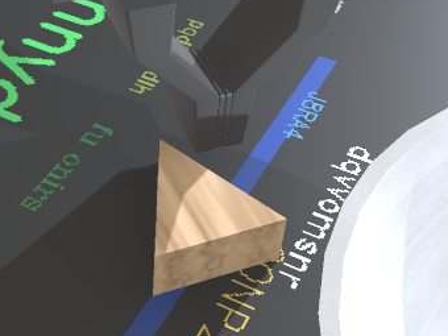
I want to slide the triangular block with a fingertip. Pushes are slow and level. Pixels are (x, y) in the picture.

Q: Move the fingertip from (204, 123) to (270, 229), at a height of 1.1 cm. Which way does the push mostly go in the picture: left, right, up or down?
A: down

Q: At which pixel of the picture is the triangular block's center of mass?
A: (197, 222)

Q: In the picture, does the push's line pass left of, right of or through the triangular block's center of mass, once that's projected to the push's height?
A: Right of it

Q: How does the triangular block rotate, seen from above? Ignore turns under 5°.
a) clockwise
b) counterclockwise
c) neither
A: a
